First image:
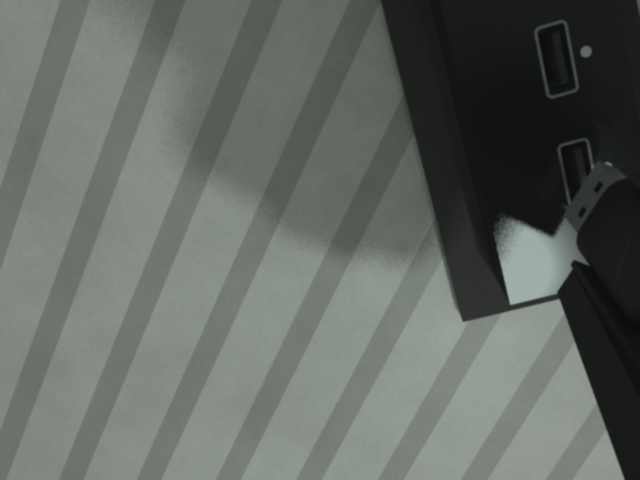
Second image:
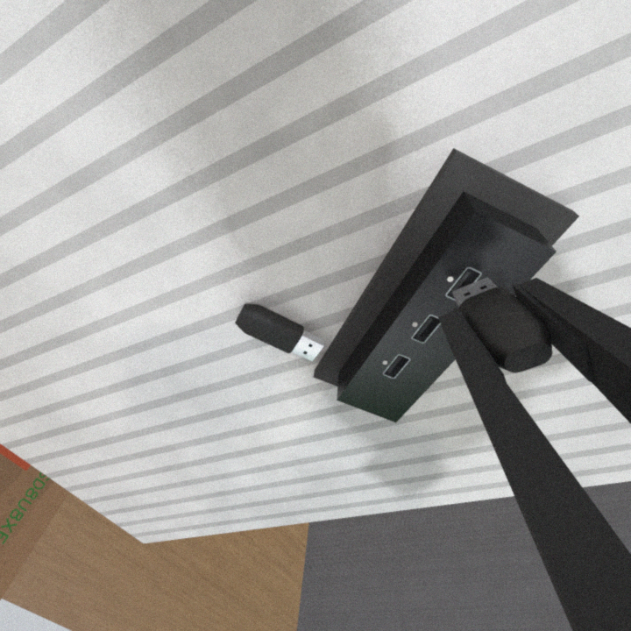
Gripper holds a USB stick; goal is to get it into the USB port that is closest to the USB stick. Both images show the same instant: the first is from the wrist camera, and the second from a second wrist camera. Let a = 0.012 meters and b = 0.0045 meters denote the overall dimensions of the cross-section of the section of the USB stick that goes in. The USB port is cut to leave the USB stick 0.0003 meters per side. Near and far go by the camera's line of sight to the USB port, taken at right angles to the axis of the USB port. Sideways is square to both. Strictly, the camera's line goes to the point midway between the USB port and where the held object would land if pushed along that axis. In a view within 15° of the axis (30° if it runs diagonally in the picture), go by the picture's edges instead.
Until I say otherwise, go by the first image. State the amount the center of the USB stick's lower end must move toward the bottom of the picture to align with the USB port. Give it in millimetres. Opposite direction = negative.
-2.2

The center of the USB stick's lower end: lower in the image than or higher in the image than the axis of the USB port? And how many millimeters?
Lower, 2.2 mm

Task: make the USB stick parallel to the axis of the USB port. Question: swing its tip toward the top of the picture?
No

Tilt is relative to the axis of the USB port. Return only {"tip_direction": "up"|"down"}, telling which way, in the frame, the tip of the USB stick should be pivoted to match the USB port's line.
{"tip_direction": "down"}

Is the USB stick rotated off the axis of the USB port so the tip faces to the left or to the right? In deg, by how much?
Left, 3°

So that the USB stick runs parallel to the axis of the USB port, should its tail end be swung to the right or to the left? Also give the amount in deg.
Left, 3°

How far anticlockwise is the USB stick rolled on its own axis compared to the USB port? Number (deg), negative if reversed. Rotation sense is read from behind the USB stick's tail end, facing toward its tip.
-39

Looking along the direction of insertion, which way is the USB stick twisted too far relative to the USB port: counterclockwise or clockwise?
clockwise
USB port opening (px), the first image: (578, 174)
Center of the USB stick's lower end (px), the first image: (589, 192)
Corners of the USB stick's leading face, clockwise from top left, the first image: (597, 159), (618, 168), (582, 223), (562, 214)
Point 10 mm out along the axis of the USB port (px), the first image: (595, 185)
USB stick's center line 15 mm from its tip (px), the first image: (620, 226)
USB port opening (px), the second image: (463, 284)
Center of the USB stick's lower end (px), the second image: (471, 289)
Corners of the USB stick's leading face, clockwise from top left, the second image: (451, 291), (487, 276), (491, 288), (455, 302)
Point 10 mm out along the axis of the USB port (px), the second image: (469, 300)
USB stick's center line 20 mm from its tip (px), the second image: (494, 317)
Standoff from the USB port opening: 6.2 mm
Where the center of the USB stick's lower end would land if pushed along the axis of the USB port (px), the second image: (467, 280)
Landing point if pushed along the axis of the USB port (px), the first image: (579, 185)

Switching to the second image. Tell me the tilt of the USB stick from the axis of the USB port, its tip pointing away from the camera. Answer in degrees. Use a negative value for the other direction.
+7

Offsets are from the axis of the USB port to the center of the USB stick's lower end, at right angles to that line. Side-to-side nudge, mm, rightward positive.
-1.9 mm
